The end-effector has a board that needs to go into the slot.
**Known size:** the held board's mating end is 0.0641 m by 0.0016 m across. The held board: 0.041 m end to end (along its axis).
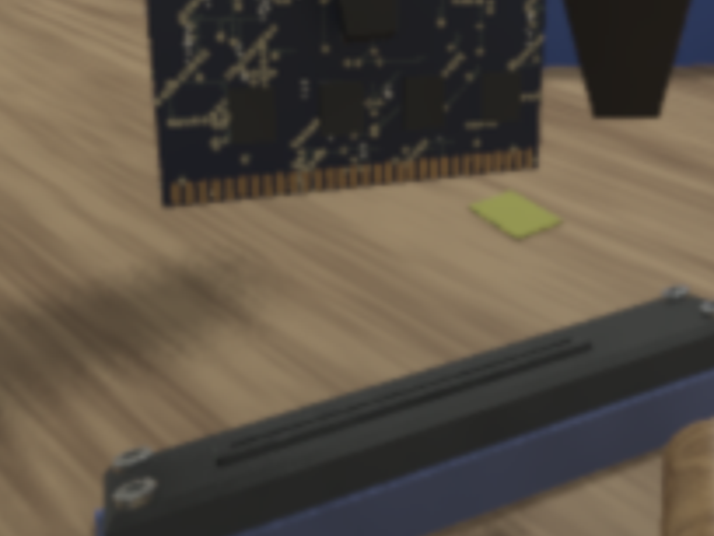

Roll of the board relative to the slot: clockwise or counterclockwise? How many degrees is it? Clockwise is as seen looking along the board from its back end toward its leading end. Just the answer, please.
0 degrees

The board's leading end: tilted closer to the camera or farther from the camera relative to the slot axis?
Farther

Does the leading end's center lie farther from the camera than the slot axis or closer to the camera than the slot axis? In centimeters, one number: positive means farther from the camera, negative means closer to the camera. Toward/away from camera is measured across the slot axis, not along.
-0.72

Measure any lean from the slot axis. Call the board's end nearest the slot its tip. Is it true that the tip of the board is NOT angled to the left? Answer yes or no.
no

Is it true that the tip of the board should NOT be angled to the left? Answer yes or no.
yes

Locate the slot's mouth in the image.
(412,388)

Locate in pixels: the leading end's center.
(364,186)

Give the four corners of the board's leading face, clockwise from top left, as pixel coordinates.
(169,204), (529,167), (533,170), (170,208)

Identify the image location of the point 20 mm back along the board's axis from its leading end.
(362,72)

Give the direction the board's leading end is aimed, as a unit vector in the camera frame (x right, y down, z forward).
[-0.06, 0.94, 0.33]

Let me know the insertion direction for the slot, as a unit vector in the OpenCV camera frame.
[0.16, 0.97, 0.15]

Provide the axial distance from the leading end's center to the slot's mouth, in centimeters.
3.94 cm

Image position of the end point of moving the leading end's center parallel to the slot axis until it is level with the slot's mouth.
(407,403)

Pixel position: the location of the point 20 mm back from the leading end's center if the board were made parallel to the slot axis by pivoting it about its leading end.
(340,70)
